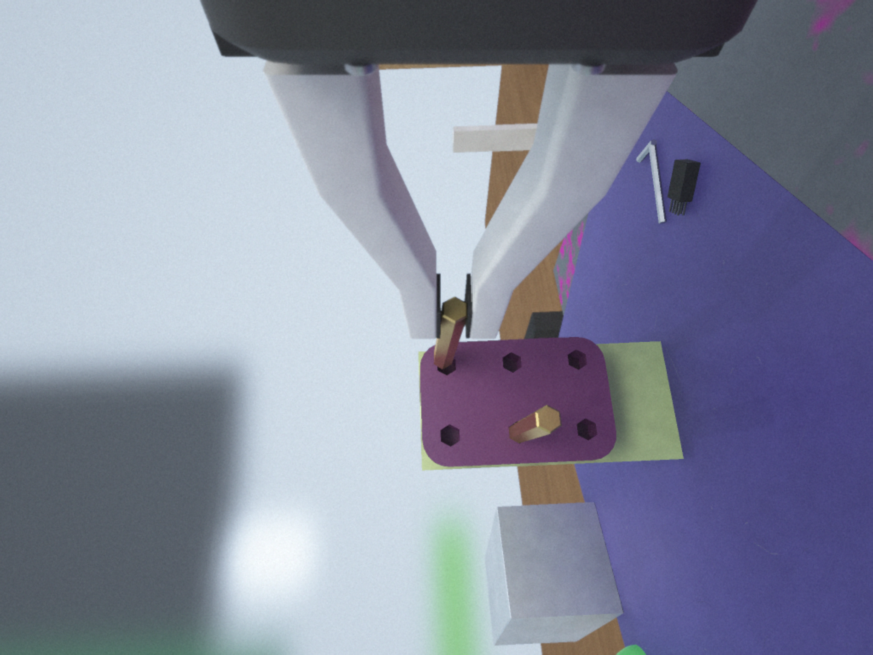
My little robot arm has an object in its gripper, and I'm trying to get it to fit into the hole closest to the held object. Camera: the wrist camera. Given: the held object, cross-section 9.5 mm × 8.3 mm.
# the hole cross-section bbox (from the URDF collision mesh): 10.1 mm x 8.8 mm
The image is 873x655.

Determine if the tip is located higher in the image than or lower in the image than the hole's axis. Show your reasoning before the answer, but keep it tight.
Tip at (442, 359), hole at (446, 365)
Gap along the axis ≈ 2.8 mm
Pushed straight in, it lands at (442, 361)
Its miss has a component of 4.2 px up in the image
Scale that way ≈ 2.05 px/mm
Offset = 4.2 / 2.05 = 2.0 mm
=> higher
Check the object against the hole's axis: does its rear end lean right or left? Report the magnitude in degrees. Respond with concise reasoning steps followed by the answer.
Tip at (442, 359)
50 mm back along its center line: (450, 327)
If it were straight, that would be at (444, 328)
The difference has a component of 6.3 px right
At about 2.73 px/mm, that's 6.3 / 2.73 = 2.3 mm
Its rear end leans asin(2.3 / 50) = 3° that way, so its tip points left
=> 3° right
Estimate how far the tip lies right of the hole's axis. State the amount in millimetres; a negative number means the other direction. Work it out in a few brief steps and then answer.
Tip at (442, 359), hole at (446, 365)
Gap along the axis ≈ 2.8 mm
Pushed straight in, it lands at (442, 361)
Its miss has a component of 4.2 px left
Scale that way ≈ 2.1 px/mm
Offset = 4.2 / 2.1 = 2.0 mm
=> -2.0
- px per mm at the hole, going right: 2.1
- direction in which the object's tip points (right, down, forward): [-0.05, 0.30, 0.95]
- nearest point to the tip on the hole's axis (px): (446, 363)
